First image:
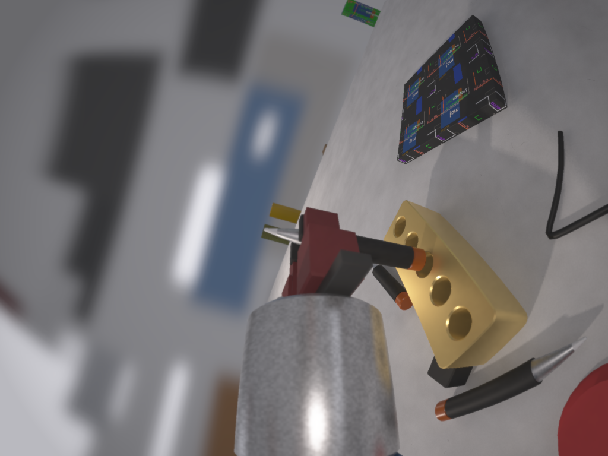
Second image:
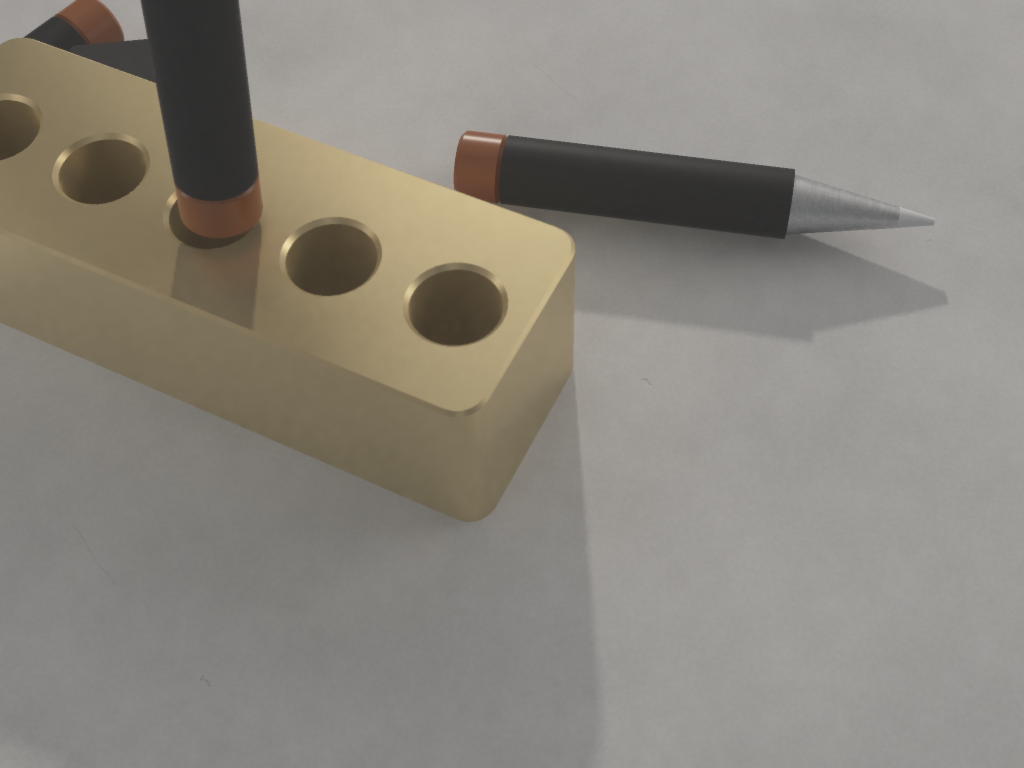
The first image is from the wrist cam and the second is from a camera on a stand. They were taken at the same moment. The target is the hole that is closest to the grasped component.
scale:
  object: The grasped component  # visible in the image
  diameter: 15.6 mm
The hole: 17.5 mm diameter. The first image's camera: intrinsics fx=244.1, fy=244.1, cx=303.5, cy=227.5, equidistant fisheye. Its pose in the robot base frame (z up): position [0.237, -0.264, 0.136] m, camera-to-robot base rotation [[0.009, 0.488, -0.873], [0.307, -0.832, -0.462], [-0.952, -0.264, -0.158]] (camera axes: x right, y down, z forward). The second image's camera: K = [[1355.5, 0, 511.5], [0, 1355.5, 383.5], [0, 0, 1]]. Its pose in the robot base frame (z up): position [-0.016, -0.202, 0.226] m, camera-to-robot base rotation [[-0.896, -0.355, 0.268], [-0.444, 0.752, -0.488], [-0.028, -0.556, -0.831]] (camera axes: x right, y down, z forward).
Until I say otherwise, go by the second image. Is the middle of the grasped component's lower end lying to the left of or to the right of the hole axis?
Right

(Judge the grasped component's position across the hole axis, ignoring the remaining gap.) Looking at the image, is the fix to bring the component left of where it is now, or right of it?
The fix is to bring it left.

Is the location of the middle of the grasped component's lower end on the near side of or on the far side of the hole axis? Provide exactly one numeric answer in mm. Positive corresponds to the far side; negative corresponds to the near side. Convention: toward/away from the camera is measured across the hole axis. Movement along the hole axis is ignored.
-2.8

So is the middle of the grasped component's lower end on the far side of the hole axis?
No

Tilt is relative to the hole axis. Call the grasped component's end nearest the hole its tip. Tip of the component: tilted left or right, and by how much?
Left by 6.2°

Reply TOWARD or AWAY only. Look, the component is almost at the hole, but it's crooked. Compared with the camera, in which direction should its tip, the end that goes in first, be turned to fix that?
AWAY

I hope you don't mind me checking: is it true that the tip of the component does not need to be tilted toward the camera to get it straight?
Yes

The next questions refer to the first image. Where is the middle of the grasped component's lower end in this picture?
[420, 260]

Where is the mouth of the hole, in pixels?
[424, 264]

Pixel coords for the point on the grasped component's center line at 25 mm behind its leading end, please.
[389, 254]

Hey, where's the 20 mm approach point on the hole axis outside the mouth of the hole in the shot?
[401, 258]

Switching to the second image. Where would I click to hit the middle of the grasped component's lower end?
[221, 212]

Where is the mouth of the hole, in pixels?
[212, 210]

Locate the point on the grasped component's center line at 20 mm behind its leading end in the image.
[210, 133]

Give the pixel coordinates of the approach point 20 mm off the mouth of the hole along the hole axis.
[189, 137]

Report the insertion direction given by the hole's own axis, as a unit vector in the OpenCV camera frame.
[0.03, 0.56, 0.83]

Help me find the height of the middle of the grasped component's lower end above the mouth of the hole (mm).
2.0

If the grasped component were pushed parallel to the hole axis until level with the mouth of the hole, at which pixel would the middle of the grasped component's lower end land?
[223, 219]

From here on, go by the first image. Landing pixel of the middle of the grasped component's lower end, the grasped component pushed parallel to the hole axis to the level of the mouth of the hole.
[422, 260]
